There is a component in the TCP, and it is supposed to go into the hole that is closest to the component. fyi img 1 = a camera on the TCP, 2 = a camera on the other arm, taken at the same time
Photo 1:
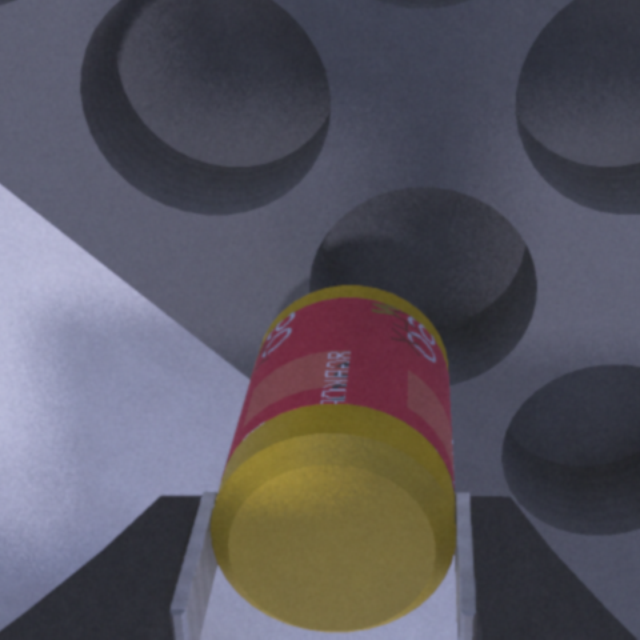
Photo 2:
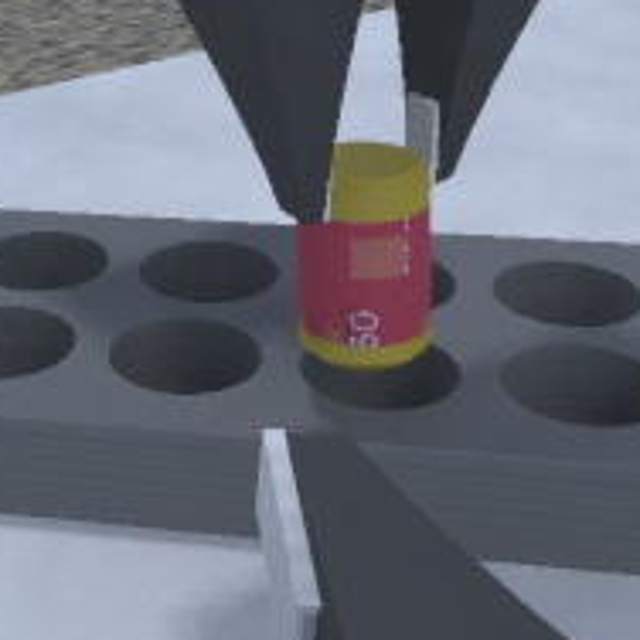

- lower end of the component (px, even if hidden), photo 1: (353, 363)
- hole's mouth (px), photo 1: (423, 292)
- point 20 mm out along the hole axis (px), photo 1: (423, 376)
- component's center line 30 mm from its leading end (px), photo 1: (336, 515)
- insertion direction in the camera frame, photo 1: [-0.01, -0.44, 0.90]
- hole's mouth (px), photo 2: (379, 368)
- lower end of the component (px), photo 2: (363, 344)
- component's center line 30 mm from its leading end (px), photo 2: (362, 188)
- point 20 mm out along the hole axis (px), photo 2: (382, 271)
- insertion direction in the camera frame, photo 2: [0.04, 0.94, 0.33]
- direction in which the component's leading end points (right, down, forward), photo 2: [0.06, 0.96, 0.29]
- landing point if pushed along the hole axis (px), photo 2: (362, 393)
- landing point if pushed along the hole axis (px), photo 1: (358, 323)
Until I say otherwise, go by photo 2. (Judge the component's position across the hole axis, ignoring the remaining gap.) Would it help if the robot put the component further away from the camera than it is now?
Yes
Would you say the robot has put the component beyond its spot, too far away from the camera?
No
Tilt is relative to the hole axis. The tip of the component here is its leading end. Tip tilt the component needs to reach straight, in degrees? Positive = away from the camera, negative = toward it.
+2°
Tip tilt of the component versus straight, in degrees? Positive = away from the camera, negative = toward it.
-2°
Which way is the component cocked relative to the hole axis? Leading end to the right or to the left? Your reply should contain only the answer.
right
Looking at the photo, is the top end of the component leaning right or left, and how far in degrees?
Left, 2°
